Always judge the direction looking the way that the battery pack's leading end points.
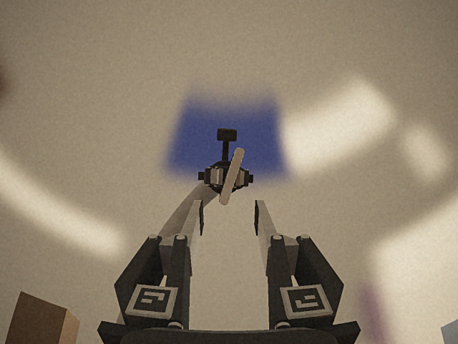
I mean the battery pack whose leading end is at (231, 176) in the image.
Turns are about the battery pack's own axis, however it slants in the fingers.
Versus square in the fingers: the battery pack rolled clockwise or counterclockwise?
counterclockwise
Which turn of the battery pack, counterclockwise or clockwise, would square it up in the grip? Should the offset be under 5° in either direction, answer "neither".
clockwise
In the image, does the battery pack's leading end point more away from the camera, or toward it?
toward
